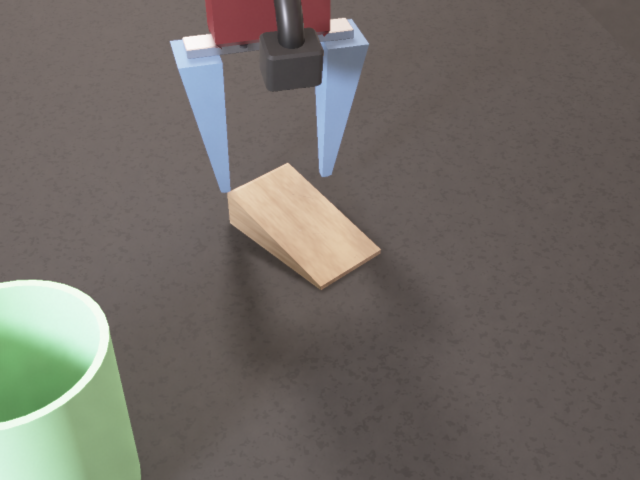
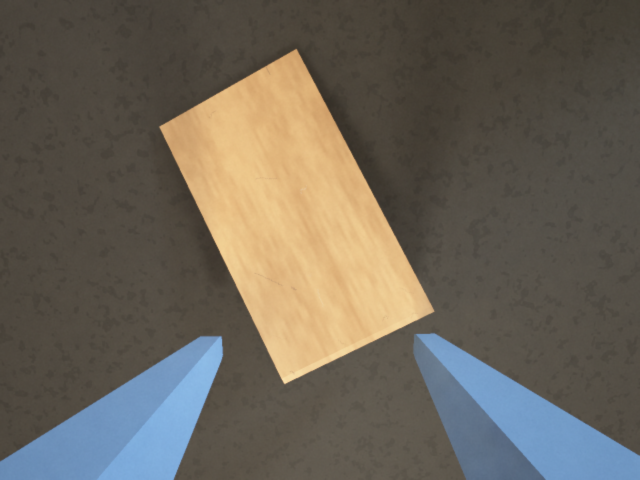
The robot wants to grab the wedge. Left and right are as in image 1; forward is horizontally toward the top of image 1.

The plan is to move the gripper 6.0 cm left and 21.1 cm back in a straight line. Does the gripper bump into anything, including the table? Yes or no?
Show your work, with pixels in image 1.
Path of the gripper's tip: [275, 181] to [129, 440]
Height above the table: 1.7 cm to 1.7 cm
After 1.5 cm, a finger hits the wedge at [316, 189].
Answer: Yes
